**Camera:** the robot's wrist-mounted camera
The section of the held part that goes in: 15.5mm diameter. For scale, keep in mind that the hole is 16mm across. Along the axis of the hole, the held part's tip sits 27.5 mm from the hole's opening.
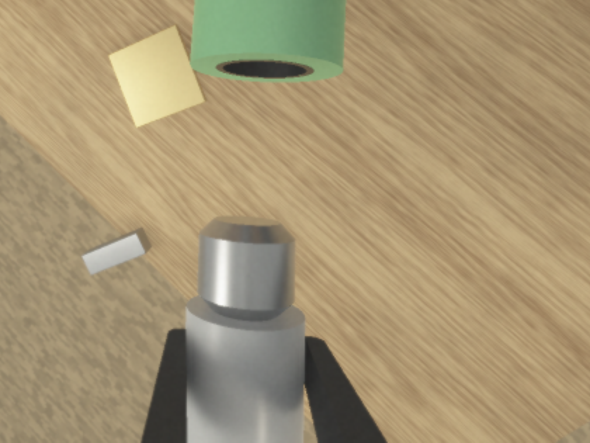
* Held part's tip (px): [247, 220]
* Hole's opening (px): [263, 69]
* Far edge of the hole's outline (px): [263, 77]
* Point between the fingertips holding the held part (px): [243, 344]
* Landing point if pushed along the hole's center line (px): [256, 55]
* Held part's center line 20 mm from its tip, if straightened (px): [239, 347]

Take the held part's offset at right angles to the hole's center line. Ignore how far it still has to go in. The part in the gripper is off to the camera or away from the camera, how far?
To the camera, 12.1 mm.

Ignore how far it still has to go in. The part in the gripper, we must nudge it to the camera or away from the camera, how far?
Away from the camera, 12.1 mm.

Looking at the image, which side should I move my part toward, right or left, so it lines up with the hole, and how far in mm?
Right, 1.4 mm

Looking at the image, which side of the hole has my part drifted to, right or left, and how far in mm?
Left, 1.4 mm

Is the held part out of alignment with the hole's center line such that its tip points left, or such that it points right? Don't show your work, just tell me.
Left

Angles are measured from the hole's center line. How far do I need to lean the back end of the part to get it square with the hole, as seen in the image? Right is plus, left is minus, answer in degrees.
-2°
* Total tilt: 2 degrees
